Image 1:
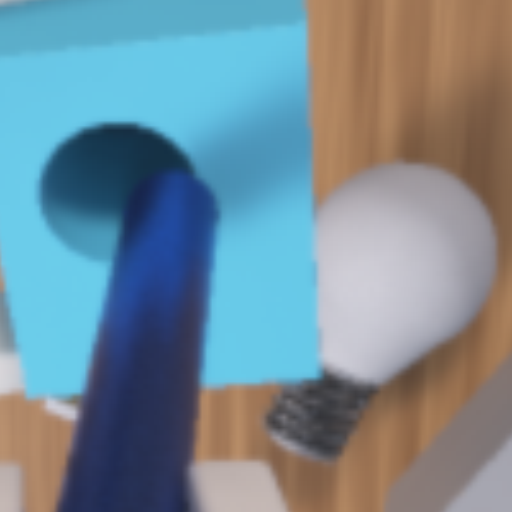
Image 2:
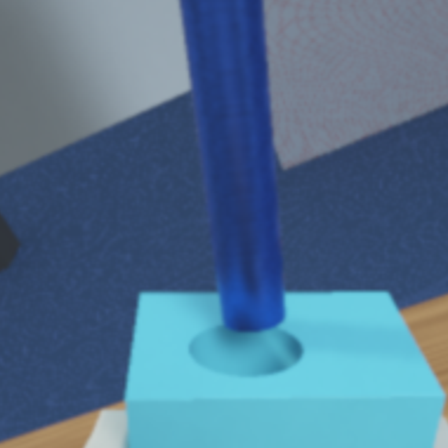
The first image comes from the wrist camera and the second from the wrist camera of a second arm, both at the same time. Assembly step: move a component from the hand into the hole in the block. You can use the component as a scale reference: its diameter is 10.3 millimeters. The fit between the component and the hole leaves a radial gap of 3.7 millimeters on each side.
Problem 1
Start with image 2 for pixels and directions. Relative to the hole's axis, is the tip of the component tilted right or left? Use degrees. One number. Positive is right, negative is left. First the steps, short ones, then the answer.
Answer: Tip at [254, 317]
30 mm back along its center line: [232, 112]
If it were straight, that would be at [261, 109]
The difference has a component of 28.5 px left
At about 7.54 px/mm, that's 28.5 / 7.54 = 3.8 mm
Its back end leans asin(3.8 / 30) = 7° that way, so its tip points right
Answer: 7
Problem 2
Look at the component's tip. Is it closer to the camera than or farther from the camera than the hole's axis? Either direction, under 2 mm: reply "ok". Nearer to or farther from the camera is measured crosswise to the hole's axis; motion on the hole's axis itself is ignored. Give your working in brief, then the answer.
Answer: Image 2: tip at [254, 317], hole at [246, 348]
Image 1: tip at [171, 215], hole at [118, 196]
Let g be the gap along the axis, d the offset away from image 2's camera, and s the offset to the right in image 2
s ≈ 1.1 mm
In image 2 it looks 4.9 mm out along the axis: 0.89 g + 0.46 d = 4.9
In image 1 it looks 5.9 mm across the axis (right is positive): 0.99 d + 0.13 s = 5.9
Solving: g = 2.5 mm, d = 5.8 mm
Answer: Farther
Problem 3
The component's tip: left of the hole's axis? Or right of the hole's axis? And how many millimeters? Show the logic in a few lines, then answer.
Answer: Tip at [254, 317], hole at [246, 348]
Gap along the axis ≈ 2.5 mm
Pushed straight in, it lands at [253, 331]
Its miss has a component of 6.9 px right
Scale that way ≈ 6.37 px/mm
Offset = 6.9 / 6.37 = 1.1 mm
Answer: Right, 1.1 mm
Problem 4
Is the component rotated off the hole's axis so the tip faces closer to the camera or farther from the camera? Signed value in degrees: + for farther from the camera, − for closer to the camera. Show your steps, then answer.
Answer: If it were straight, the component would be seen about 65° from end-on
It's seen about 63° from end-on
Its back end leans 65 - 63 = 2° closer to the camera, so its tip points farther from the camera
Answer: 2
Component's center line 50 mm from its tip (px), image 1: [129, 466]
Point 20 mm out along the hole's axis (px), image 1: [107, 298]
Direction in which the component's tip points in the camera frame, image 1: [0.16, -0.57, 0.81]
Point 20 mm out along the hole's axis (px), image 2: [250, 217]
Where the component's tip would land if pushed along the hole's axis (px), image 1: [172, 203]
